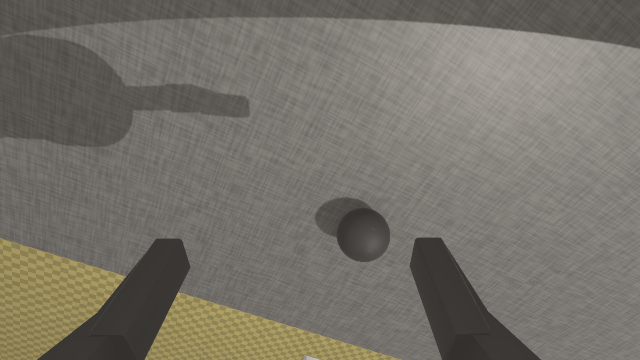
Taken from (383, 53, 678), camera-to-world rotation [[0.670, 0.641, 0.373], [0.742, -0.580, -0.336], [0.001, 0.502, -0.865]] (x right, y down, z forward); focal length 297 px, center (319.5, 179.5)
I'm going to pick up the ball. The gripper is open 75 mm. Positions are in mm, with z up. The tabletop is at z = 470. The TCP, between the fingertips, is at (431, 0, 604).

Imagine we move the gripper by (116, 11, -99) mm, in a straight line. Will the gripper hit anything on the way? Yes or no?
Yes

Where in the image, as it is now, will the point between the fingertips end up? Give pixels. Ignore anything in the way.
(424, 236)

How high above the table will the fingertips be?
35 mm

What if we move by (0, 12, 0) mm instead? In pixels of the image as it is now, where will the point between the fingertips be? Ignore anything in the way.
(325, 234)

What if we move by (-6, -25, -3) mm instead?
(238, 271)

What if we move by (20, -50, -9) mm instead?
(250, 320)

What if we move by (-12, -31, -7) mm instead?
(218, 264)
